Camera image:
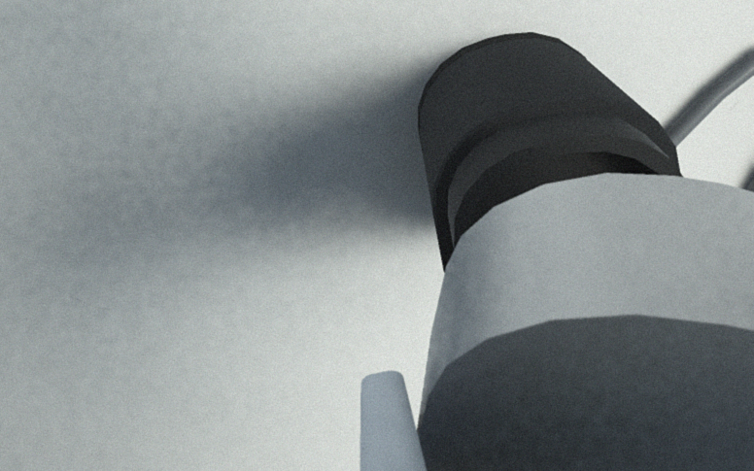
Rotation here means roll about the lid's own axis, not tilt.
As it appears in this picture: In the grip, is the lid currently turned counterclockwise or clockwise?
clockwise
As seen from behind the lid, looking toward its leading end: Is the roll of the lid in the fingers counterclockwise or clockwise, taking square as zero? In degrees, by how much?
15° clockwise
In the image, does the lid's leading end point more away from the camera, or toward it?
away
